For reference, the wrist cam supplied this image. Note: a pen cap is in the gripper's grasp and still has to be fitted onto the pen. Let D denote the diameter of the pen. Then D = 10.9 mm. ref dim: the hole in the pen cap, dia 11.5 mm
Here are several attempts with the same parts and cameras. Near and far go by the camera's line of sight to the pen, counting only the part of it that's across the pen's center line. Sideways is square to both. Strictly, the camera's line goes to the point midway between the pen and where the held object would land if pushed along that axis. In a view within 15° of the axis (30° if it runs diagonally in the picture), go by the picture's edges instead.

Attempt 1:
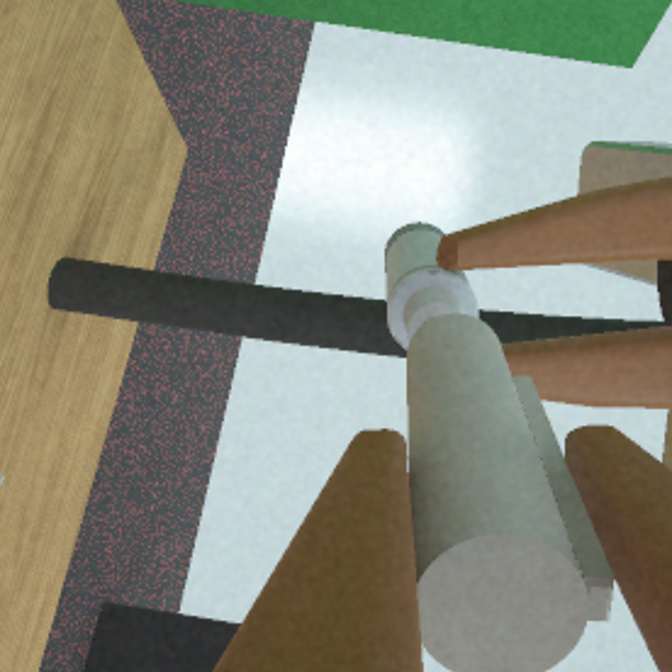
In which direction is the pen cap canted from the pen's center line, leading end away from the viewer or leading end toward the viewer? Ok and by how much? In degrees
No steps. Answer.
2° toward
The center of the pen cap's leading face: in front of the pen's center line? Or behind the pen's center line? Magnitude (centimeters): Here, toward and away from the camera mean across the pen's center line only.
0.06 cm in front
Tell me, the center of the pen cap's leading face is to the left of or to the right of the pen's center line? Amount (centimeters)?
0.15 cm right

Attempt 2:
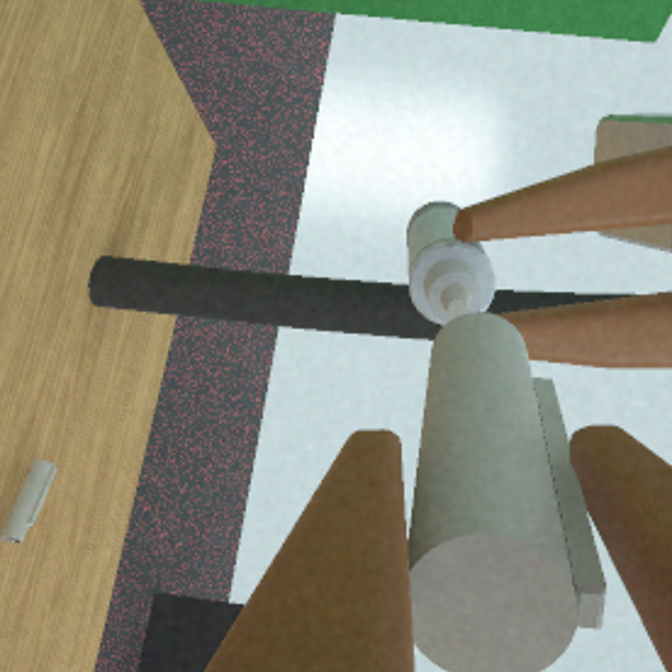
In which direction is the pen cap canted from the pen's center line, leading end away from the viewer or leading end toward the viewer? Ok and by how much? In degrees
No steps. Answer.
1° toward
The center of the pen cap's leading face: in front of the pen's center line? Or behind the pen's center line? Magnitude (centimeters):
0.21 cm behind
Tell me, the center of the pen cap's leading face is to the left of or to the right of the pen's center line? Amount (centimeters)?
0.13 cm right

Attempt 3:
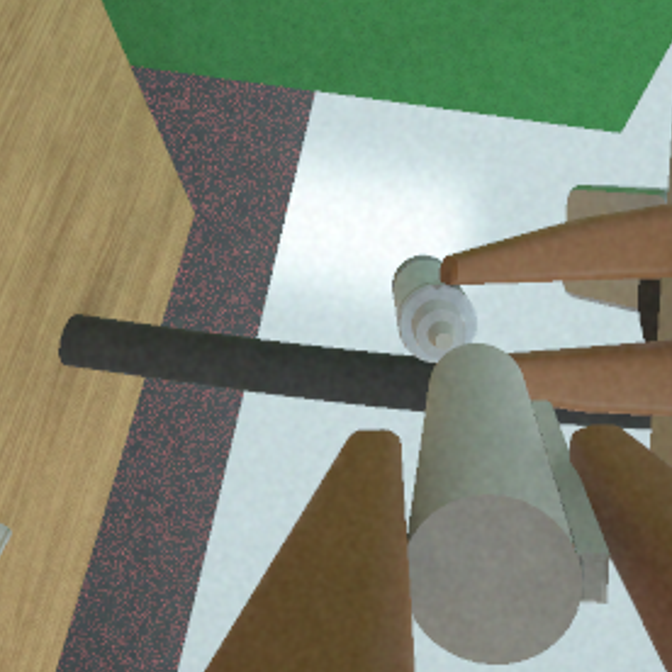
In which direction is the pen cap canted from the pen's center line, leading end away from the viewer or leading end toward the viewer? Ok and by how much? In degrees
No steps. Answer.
3° away
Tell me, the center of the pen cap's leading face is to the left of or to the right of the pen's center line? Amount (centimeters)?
0.20 cm right

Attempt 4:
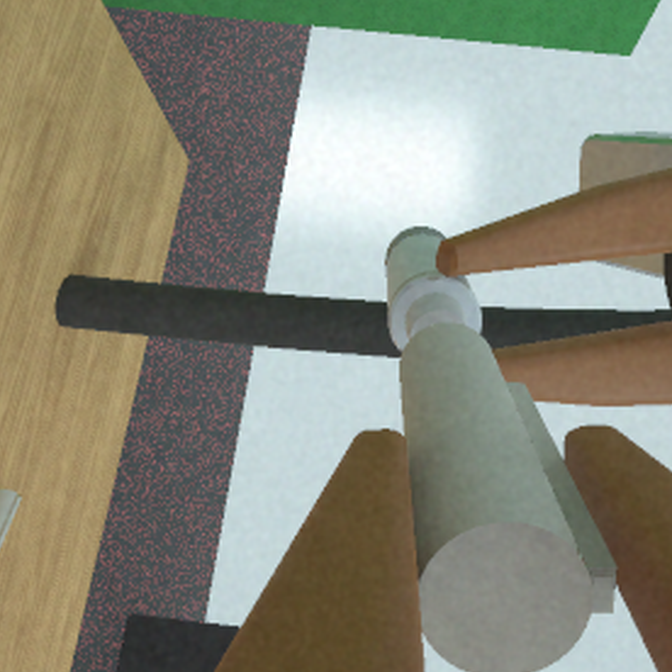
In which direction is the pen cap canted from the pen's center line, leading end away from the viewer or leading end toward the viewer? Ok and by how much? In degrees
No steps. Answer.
0°
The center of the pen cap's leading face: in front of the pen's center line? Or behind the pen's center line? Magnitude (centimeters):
0.00 cm
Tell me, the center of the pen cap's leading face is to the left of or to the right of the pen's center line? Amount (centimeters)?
0.00 cm

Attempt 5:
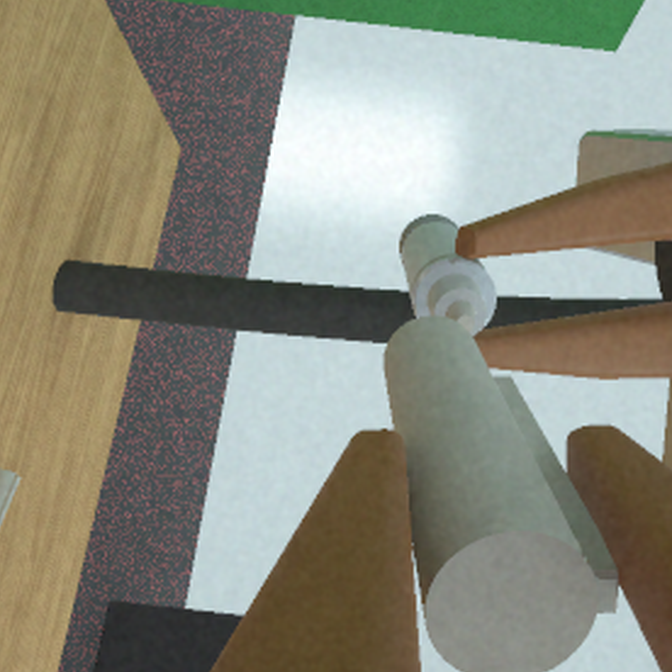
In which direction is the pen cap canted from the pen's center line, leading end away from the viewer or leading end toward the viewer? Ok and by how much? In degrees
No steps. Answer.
2° toward
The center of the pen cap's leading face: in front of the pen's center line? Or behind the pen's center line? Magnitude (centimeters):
0.41 cm in front
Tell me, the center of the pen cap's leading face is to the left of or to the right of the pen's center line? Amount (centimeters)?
0.70 cm left

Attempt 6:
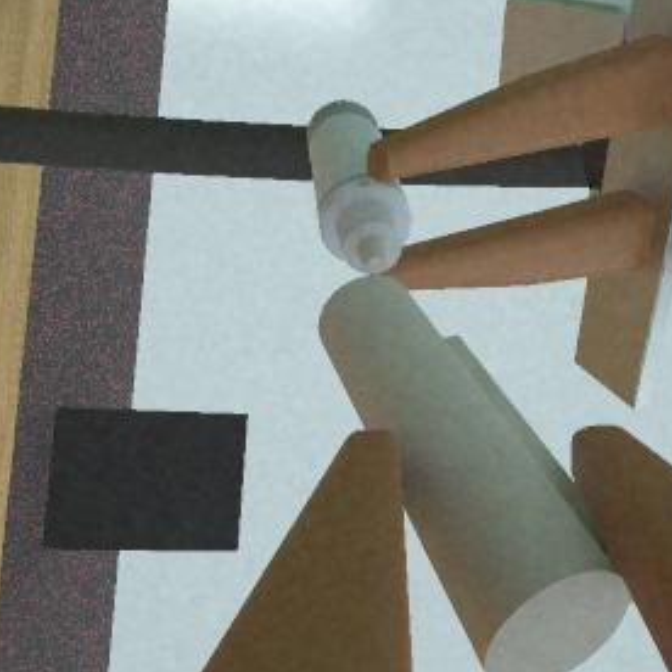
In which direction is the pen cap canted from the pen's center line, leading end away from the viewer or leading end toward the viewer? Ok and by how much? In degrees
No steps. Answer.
3° toward
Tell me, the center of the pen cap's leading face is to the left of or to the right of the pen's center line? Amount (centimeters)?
0.34 cm left
